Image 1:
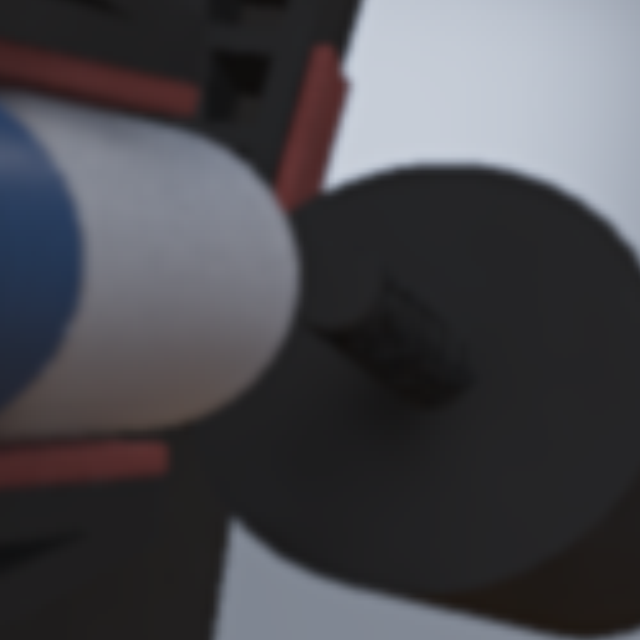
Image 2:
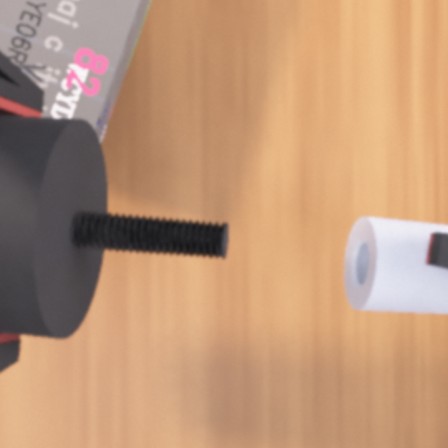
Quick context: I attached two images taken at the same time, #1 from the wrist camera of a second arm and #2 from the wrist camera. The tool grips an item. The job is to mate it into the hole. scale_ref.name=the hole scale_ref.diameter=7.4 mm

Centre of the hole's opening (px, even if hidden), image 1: (132, 276)
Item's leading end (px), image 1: (332, 285)
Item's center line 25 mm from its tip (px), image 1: (448, 384)
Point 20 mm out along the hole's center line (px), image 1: (286, 287)
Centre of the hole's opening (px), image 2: (359, 263)
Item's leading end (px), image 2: (226, 241)
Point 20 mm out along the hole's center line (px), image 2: (239, 254)
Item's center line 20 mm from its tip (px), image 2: (86, 230)
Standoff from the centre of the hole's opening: 22.1 mm
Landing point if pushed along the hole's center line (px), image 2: (361, 252)
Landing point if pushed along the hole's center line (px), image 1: (172, 272)

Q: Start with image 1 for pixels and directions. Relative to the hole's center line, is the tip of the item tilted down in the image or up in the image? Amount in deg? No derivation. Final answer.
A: 15 deg up

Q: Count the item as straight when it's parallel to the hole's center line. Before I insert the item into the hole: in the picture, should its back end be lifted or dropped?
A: Lifted

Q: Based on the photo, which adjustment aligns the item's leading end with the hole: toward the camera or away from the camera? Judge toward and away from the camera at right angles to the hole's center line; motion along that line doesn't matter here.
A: Away

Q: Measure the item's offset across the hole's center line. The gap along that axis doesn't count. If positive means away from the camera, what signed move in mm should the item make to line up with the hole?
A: +1.9 mm
